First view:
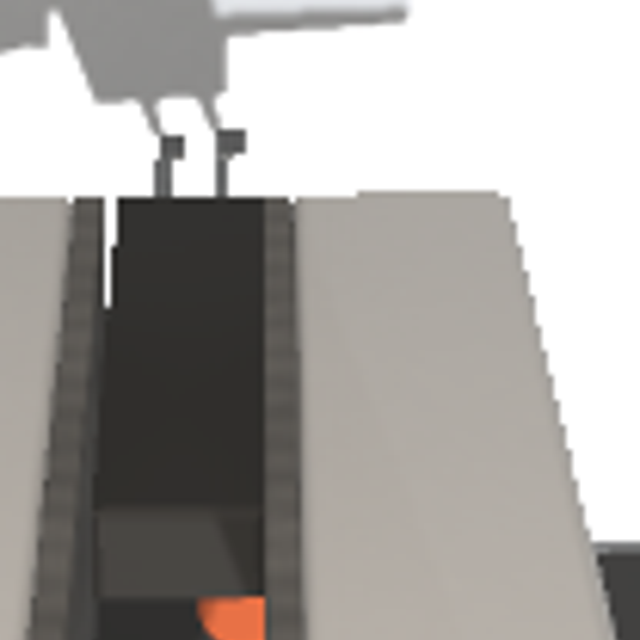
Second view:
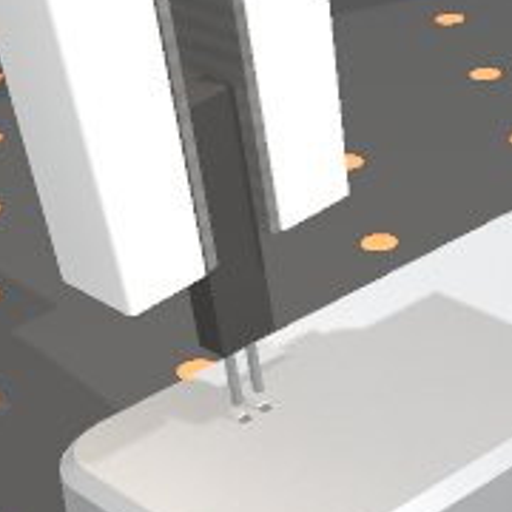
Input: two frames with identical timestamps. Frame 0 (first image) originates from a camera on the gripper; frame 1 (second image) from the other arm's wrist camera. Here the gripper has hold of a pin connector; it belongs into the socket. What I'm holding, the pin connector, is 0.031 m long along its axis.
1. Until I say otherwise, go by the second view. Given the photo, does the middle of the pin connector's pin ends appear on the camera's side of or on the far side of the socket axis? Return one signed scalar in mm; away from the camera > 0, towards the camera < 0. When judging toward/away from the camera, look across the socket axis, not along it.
0
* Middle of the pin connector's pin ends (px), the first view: (192, 164)
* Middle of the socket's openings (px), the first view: (201, 145)
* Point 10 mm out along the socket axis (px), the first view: (217, 251)
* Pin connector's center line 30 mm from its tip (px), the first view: (179, 538)
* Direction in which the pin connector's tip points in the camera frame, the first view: [0.00, -0.25, 0.97]
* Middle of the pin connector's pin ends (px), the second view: (248, 396)
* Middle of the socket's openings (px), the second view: (254, 412)
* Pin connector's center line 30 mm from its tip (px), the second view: (194, 105)
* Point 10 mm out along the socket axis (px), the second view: (245, 319)
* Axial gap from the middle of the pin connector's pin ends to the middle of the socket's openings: 2 mm
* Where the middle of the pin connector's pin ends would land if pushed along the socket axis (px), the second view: (250, 414)
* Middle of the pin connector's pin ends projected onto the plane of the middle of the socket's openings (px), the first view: (189, 145)
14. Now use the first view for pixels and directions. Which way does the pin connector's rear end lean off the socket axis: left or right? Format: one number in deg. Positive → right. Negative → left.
-4.6
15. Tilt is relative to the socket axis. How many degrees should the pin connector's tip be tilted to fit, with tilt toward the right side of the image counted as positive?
-4.6°
